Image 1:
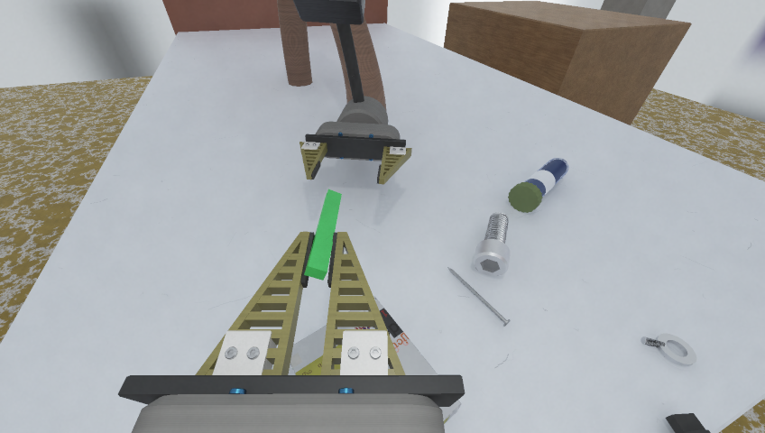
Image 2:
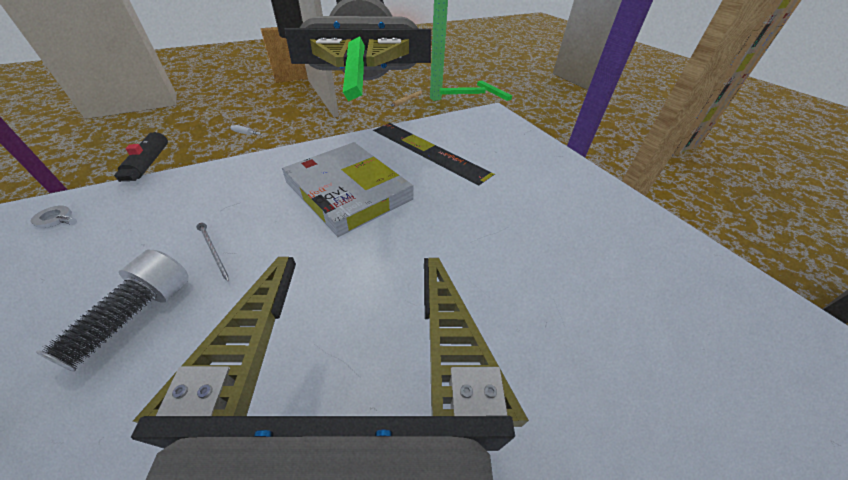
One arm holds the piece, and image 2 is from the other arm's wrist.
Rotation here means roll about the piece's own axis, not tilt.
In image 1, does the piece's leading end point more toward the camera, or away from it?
away
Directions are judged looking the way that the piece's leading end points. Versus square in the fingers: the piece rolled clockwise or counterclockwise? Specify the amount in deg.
23° clockwise
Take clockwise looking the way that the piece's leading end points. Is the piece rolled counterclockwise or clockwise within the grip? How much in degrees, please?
23° clockwise
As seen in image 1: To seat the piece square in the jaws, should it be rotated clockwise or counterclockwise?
counterclockwise
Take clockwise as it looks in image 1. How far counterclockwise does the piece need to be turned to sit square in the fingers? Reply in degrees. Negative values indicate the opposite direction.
23
